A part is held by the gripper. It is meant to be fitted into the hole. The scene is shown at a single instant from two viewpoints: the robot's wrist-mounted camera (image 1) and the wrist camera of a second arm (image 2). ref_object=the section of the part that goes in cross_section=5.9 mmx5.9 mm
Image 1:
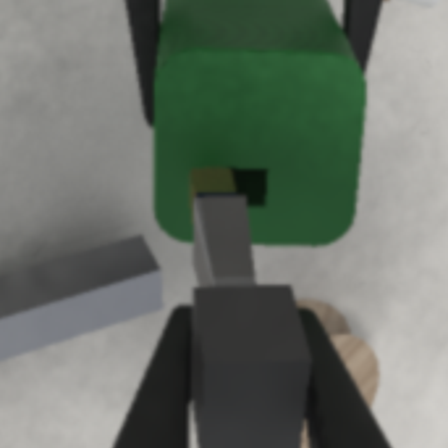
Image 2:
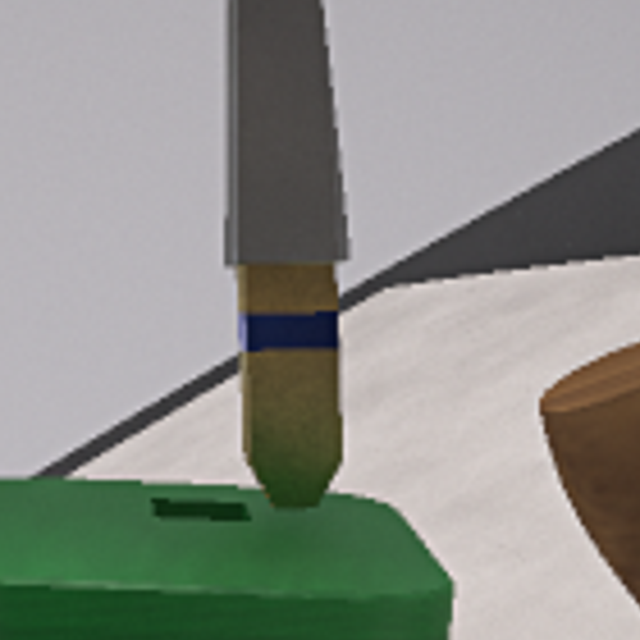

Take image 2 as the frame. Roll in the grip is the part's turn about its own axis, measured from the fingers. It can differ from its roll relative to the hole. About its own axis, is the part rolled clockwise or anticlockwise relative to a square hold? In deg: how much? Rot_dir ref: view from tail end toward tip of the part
0°
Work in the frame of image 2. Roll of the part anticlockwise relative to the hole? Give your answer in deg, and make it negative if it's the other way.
0
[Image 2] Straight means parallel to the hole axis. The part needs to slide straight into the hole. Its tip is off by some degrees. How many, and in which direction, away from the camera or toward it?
5 degrees, toward the camera.
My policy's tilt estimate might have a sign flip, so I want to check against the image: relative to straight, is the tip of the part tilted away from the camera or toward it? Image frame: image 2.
The tip is tilted toward the camera.
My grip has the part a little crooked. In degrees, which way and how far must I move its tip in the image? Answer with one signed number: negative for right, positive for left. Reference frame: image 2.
5°
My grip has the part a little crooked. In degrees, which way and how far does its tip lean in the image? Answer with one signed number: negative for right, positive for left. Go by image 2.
-5°
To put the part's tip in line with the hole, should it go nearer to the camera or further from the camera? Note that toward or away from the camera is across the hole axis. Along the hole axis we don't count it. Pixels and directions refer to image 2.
further
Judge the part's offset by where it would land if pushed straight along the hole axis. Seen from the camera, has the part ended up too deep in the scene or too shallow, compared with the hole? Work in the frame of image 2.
Too shallow
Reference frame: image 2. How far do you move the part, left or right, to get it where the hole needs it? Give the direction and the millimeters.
6.1 mm left
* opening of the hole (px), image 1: [246, 187]
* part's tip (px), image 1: [208, 175]
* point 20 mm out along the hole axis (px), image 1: [252, 246]
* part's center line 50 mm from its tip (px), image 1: [249, 390]
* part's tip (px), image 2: [293, 506]
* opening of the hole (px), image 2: [200, 510]
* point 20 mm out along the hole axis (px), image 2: [216, 208]
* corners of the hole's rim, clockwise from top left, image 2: [151, 498], [245, 503], [252, 522], [154, 517]
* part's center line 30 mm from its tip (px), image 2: [275, 48]
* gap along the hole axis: 1.0 mm
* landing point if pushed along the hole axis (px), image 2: [292, 521]
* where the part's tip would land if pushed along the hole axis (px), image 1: [207, 173]
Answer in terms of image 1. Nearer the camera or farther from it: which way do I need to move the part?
Farther from it.
